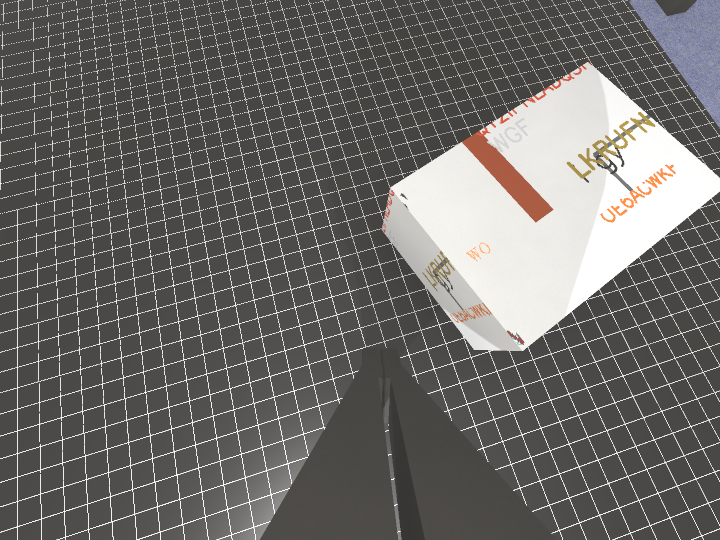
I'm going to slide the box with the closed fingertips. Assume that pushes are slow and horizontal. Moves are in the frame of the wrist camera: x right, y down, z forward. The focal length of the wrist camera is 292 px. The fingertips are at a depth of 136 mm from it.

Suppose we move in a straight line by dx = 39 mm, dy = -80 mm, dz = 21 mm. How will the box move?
It slides, and turns clockwise by about 25° (seen from above).

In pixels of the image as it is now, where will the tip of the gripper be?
[449, 205]

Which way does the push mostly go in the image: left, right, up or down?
up
